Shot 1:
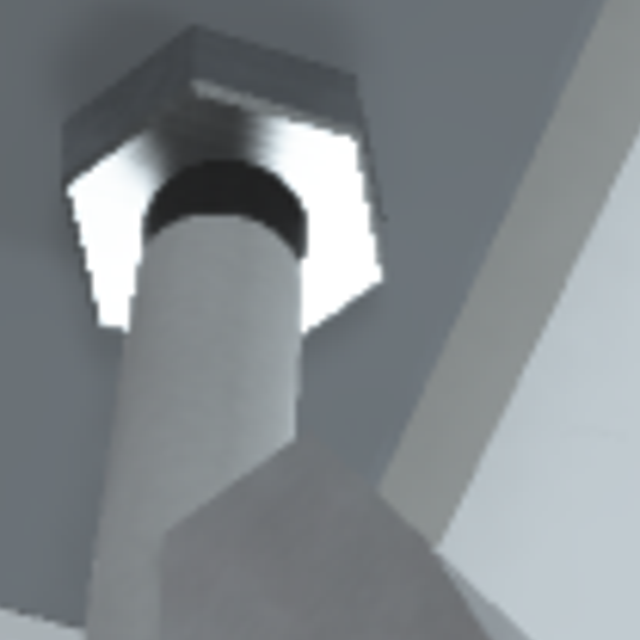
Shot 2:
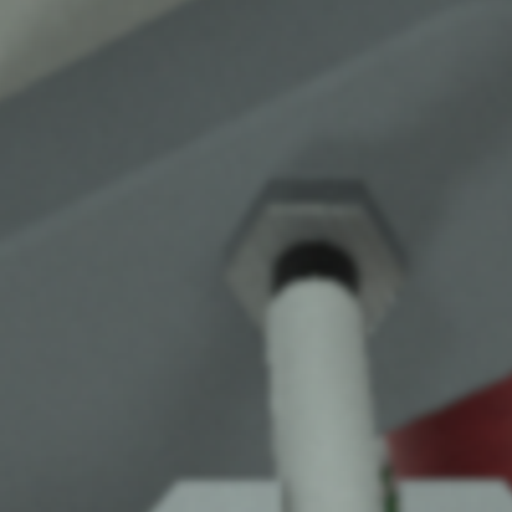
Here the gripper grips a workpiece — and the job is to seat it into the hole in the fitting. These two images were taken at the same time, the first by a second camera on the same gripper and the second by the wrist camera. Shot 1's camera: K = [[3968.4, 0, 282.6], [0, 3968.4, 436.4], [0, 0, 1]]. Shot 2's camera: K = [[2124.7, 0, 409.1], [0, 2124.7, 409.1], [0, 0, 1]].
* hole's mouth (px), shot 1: (225, 232)
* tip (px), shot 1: (218, 287)
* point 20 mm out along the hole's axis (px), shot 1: (233, 498)
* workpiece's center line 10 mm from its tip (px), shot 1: (204, 418)
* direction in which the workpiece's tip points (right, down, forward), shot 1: [0.04, -0.57, 0.82]
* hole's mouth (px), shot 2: (314, 280)
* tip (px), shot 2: (314, 319)
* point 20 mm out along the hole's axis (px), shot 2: (314, 411)
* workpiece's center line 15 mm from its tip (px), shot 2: (323, 428)
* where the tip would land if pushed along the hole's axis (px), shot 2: (313, 287)
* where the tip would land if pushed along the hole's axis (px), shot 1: (217, 222)
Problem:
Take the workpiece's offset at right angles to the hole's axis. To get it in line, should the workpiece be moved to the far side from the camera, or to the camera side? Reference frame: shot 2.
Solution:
To the camera side, 0.6 mm.
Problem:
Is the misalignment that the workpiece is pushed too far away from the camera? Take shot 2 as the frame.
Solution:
Yes
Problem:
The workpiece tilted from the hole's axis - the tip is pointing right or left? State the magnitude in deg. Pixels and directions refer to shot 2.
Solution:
3° left
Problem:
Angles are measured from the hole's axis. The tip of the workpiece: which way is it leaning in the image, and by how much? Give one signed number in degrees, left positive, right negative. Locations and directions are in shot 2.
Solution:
3°
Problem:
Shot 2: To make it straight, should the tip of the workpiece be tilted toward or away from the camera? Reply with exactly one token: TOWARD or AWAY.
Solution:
AWAY
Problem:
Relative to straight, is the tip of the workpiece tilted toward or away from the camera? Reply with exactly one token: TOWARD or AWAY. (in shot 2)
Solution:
TOWARD
